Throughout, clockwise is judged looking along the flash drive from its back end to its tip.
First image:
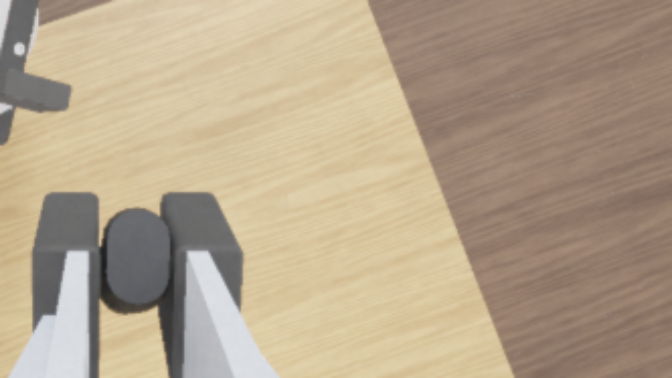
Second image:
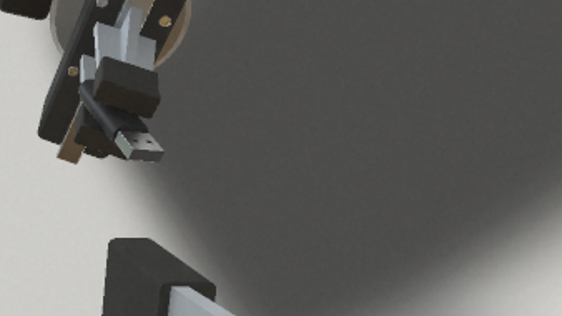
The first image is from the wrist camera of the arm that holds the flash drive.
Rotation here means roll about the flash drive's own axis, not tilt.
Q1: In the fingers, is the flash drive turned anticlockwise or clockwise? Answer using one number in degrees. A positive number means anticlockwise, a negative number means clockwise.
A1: -2

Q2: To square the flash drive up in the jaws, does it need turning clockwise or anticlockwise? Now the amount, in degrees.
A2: Anticlockwise, 2°
